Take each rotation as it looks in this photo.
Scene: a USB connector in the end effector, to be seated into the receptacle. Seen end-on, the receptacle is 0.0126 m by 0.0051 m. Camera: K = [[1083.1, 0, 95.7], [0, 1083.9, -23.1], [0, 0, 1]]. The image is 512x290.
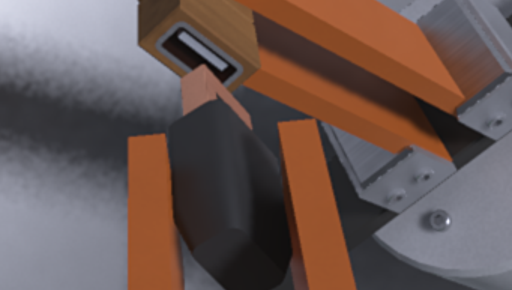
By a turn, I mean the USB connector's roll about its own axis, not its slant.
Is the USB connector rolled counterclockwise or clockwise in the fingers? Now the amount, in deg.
31° counterclockwise
